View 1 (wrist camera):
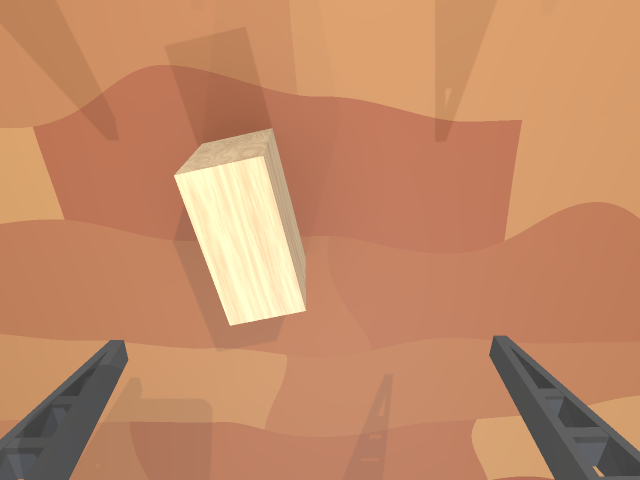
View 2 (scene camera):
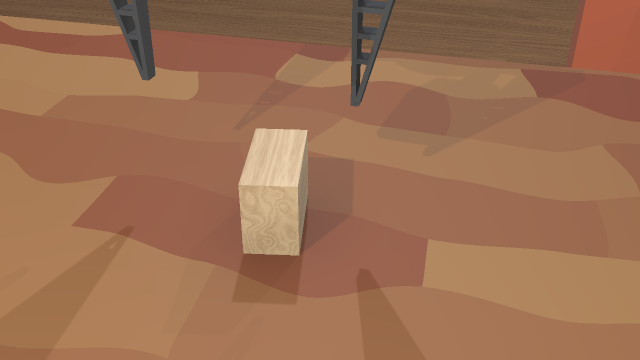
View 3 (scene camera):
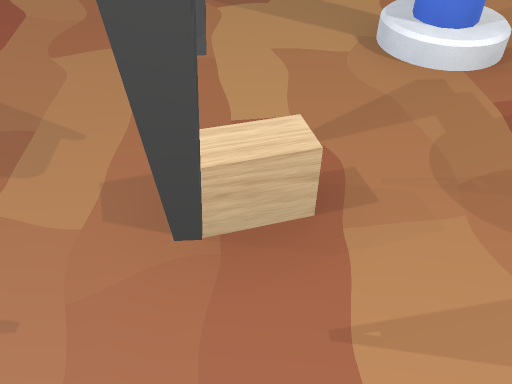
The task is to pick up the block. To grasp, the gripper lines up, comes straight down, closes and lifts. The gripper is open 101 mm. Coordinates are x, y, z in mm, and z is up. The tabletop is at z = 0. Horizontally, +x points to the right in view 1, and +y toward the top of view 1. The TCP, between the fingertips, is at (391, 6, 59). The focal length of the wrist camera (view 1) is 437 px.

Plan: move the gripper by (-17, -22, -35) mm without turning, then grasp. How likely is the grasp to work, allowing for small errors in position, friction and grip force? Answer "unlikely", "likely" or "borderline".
unlikely
